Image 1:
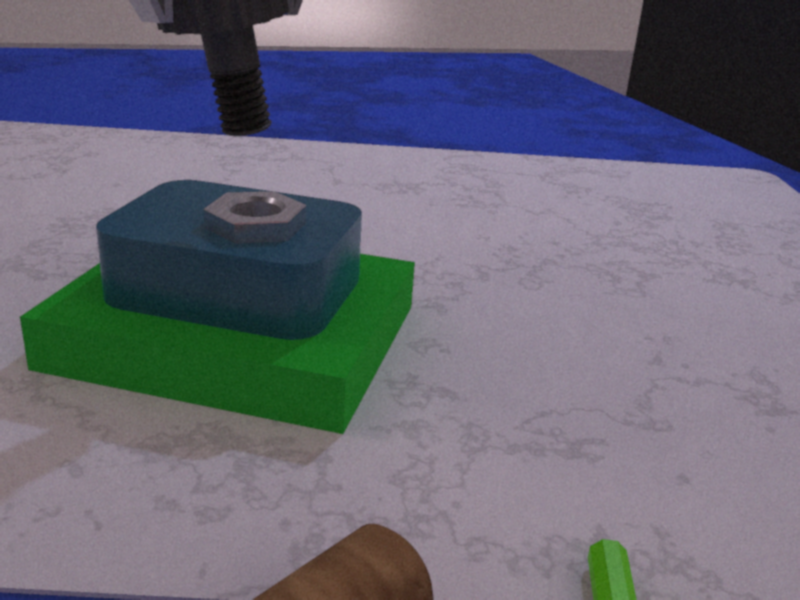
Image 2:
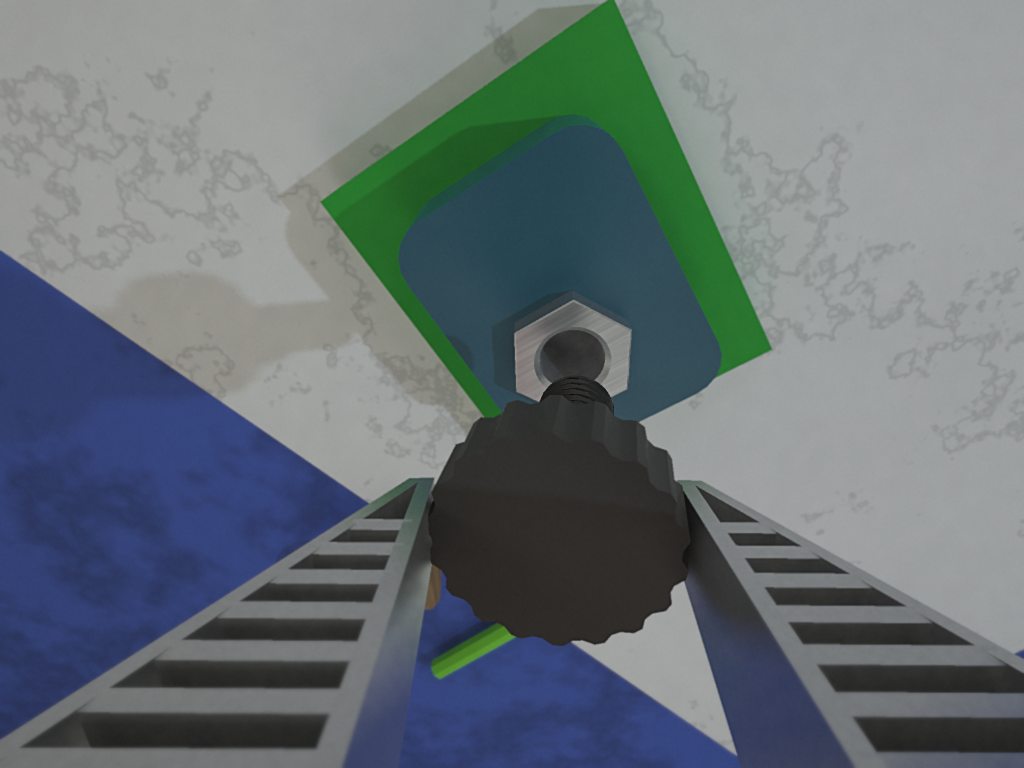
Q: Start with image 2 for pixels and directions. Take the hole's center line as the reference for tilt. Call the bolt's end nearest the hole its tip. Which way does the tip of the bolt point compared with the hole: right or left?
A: Right

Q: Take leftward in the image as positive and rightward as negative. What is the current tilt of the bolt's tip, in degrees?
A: -9°

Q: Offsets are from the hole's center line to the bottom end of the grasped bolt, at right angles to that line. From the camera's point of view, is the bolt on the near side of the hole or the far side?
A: The near side.

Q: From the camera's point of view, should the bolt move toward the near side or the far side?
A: Toward the far side.

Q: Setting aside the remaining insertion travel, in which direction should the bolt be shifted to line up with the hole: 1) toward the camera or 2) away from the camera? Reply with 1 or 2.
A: 2

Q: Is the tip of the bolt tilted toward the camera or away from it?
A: away

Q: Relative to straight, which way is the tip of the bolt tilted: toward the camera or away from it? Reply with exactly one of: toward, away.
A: away

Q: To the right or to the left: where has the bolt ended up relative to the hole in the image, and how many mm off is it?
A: To the left, 0.8 mm

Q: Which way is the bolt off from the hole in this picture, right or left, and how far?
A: Left, 0.8 mm
